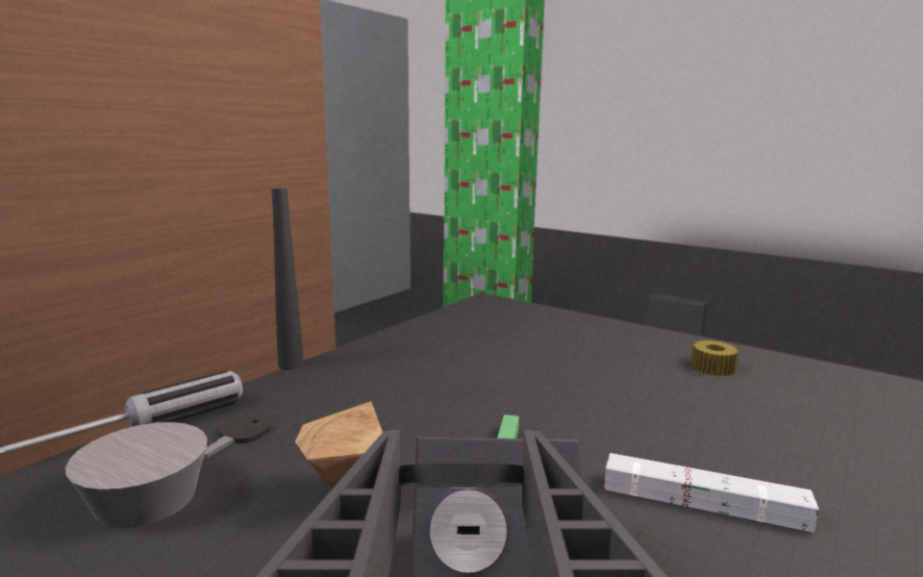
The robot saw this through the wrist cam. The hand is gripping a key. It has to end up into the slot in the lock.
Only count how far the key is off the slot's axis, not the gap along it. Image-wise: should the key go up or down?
Down
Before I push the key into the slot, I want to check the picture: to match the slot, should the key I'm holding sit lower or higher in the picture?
lower
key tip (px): x=461, y=483
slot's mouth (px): x=468, y=530
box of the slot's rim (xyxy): [456, 525, 479, 534]
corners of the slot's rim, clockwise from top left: x=457, y=525, x=479, y=526, x=479, y=534, x=456, y=534
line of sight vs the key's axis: 2°
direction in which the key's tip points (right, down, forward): [0.00, 0.35, 0.94]
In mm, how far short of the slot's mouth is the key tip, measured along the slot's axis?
Unclear from nearly end-on: probably 50 to 74 mm. A look from the side would settle it.
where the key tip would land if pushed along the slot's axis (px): x=461, y=491
